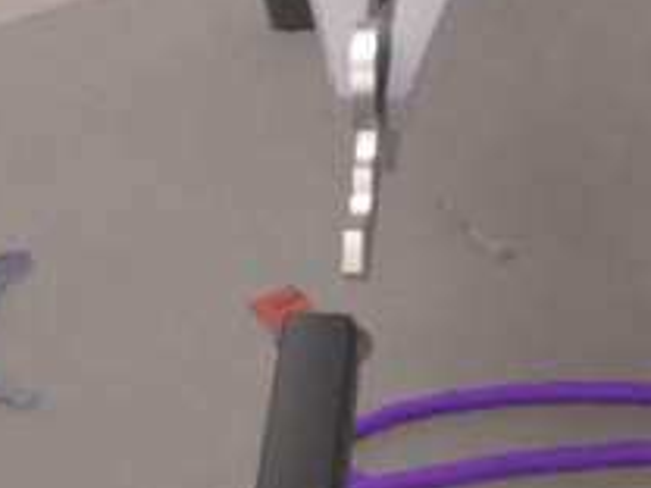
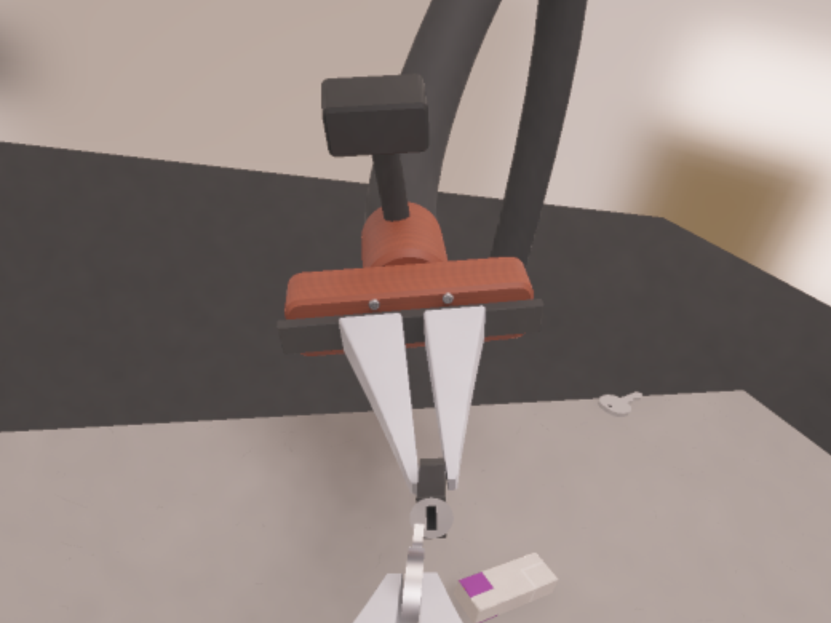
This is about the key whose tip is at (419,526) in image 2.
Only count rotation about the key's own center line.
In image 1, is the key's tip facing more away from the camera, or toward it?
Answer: Toward
